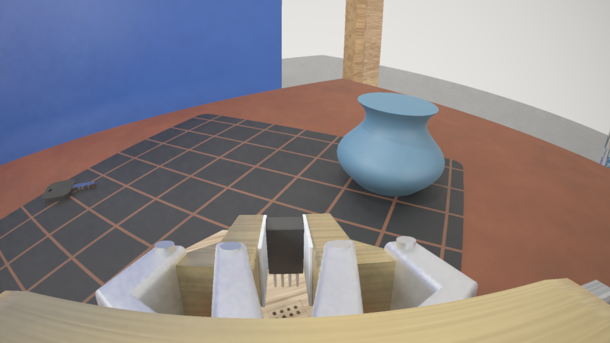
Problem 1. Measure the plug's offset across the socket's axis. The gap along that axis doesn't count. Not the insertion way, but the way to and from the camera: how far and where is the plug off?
9.1 mm too far from the camera

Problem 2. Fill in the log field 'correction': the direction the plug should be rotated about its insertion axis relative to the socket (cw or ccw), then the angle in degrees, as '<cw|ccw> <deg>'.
ccw 20

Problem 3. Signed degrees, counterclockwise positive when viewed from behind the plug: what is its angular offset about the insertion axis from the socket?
-20
